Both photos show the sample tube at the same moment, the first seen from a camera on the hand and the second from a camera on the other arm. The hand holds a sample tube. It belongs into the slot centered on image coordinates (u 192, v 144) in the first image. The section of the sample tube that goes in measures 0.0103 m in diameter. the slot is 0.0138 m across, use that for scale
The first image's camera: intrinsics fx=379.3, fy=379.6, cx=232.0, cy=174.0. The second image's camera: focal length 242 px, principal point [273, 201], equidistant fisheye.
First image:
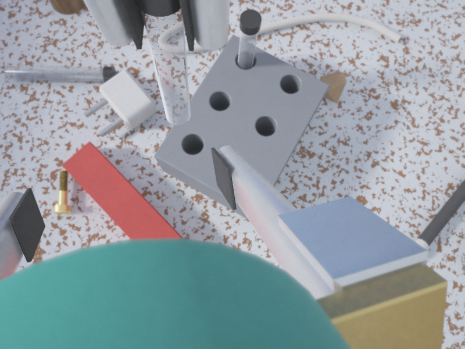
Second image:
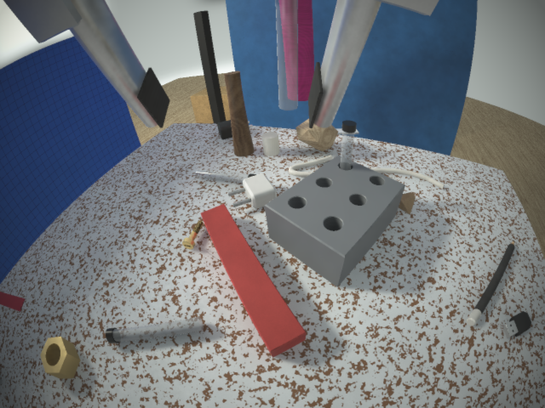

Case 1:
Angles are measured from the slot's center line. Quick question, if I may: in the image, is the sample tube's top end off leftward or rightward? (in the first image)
It is off 3° rightward.
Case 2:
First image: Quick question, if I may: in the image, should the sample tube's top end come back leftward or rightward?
It should come back 3° leftward.
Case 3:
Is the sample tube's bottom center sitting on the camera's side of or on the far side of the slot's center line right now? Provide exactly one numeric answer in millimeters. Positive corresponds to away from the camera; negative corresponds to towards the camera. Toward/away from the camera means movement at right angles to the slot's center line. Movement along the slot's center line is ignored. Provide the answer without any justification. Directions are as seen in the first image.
-12.9
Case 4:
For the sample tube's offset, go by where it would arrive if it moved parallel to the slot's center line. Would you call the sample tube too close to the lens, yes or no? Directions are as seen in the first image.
Yes
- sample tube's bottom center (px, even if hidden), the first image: [178, 114]
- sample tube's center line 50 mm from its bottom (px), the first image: [168, 47]
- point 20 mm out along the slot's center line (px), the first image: [190, 133]
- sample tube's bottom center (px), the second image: [288, 107]
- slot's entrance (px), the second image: [297, 202]
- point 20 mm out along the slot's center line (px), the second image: [296, 181]
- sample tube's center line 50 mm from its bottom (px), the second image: [286, 15]
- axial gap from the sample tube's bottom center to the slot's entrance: 80.0 mm
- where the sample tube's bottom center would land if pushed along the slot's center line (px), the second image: [293, 213]
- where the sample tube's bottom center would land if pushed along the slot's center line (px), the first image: [192, 164]
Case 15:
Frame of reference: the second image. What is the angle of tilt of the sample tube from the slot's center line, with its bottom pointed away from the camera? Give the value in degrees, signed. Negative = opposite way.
0
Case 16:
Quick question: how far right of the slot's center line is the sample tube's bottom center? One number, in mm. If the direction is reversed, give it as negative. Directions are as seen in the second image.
-3.3
